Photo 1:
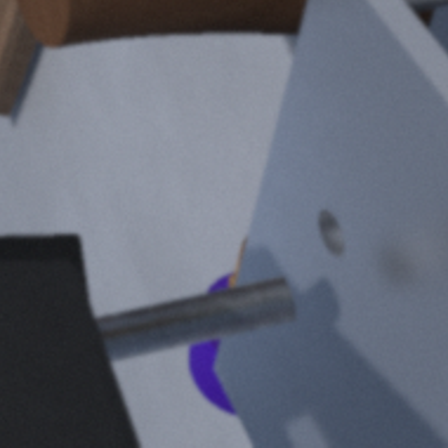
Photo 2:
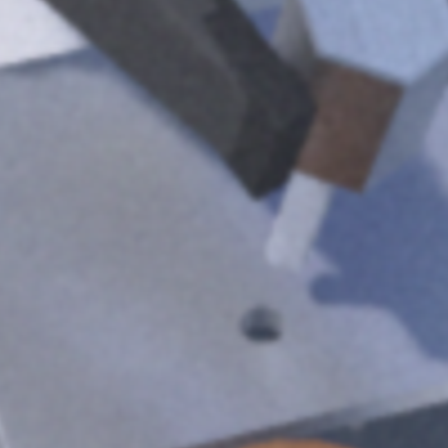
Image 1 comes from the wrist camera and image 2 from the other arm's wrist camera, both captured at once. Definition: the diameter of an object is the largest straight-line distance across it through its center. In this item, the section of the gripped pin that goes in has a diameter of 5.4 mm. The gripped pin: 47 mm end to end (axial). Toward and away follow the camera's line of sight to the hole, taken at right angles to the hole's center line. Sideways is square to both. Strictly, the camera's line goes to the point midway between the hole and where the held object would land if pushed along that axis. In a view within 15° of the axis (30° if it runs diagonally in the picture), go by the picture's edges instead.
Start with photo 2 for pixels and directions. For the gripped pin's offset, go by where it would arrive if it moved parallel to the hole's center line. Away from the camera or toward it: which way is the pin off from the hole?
away
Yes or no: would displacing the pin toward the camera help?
Yes
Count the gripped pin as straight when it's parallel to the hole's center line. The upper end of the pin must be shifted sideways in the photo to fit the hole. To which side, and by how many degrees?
Left, 10°
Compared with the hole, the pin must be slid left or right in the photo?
Left
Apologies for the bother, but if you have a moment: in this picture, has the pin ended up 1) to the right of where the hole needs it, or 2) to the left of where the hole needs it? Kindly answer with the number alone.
1
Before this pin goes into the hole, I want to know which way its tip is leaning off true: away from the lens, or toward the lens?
Away from the lens
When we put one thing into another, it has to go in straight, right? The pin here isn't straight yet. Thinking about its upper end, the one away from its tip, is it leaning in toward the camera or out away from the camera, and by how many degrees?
In toward the camera, 5 degrees.
